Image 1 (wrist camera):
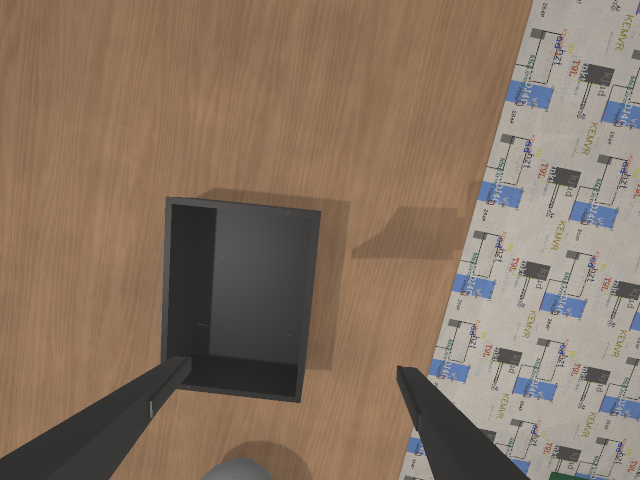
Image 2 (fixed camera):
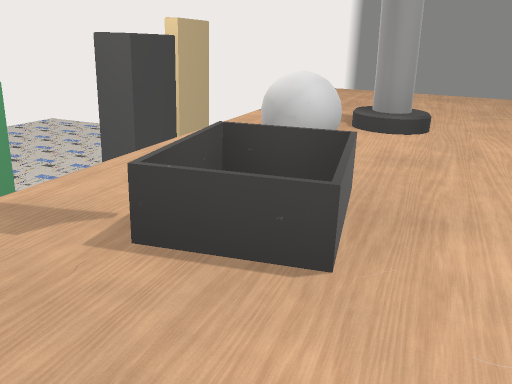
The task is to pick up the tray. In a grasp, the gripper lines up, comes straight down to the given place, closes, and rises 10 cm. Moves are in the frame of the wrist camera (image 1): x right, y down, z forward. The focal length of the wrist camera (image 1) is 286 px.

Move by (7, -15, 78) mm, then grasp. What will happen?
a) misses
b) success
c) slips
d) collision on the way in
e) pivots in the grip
a
